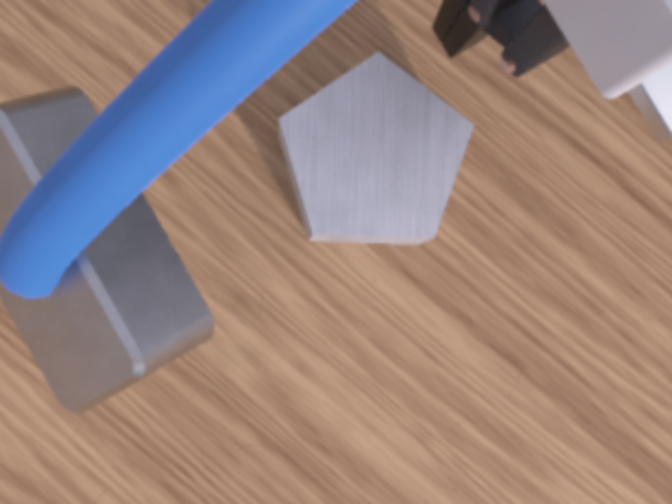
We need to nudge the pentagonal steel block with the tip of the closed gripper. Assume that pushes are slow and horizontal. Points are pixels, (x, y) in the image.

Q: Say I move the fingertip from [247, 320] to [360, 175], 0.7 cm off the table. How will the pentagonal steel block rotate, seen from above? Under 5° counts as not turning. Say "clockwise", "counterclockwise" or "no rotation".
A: no rotation
